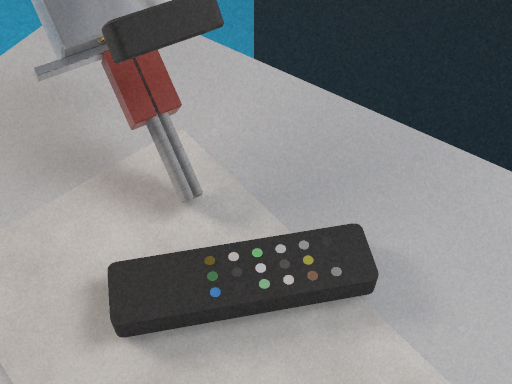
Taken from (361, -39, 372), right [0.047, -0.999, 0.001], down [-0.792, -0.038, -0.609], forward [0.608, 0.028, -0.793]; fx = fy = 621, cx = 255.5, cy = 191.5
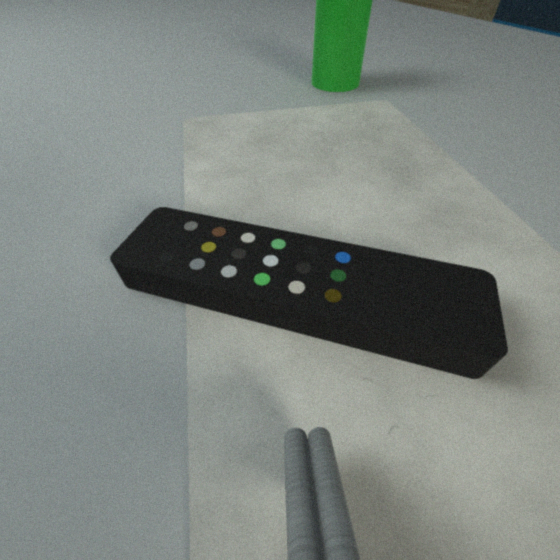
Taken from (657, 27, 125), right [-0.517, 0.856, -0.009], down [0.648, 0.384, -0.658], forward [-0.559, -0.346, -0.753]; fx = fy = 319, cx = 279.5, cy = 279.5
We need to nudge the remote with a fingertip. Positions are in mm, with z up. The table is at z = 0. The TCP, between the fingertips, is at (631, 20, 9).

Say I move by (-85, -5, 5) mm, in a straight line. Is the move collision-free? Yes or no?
No

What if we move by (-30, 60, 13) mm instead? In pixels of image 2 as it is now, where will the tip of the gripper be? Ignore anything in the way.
(544, 462)

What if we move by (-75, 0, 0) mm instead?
(383, 299)
